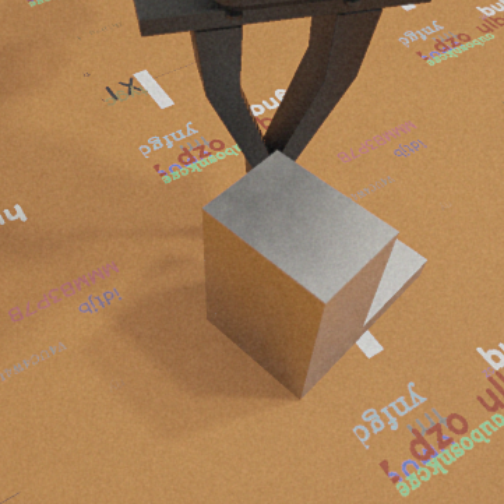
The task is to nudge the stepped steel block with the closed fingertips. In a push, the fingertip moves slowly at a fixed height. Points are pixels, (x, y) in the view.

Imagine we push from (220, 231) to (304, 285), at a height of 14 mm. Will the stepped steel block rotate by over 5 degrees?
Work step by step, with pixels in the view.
In the view, it goes mostly right.
The center of mass is at (299, 278). Projected to the push's height, it's at (295, 301).
The push's line passes above the center of mass.
Pushing right, above the center of mass, turns it clockwise.
Answer: Yes
